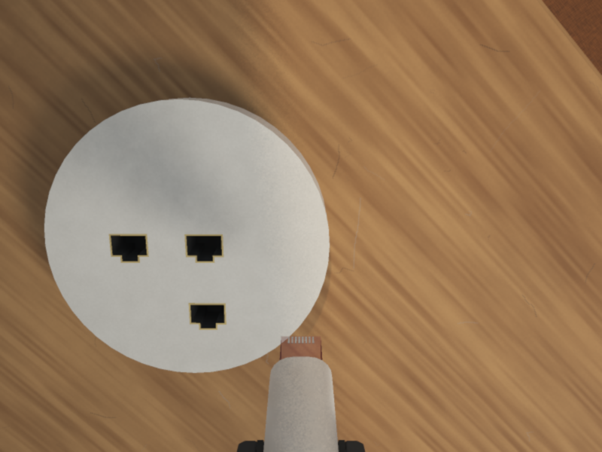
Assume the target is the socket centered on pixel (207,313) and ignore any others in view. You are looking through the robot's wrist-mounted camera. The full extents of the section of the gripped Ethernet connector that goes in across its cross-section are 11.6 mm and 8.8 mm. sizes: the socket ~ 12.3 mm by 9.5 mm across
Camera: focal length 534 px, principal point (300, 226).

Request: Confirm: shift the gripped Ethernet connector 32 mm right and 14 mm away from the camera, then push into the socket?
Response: Not yet. That move goes the wrong way. Swing the gripped Ethernet connector's rear end 5.2° toward the camera, pivoting on its tip. Shift the gripped Ethernet connector 32 mm left and 14 mm away from the camera. Then guide it straight in.
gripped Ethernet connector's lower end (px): (301, 345)
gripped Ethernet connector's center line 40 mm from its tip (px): (301, 446)
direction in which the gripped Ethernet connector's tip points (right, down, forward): [0.00, -0.35, 0.94]
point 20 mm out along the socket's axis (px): (196, 339)
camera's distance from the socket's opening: 20.0 cm
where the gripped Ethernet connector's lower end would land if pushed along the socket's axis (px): (301, 296)
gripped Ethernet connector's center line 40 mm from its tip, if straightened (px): (299, 431)
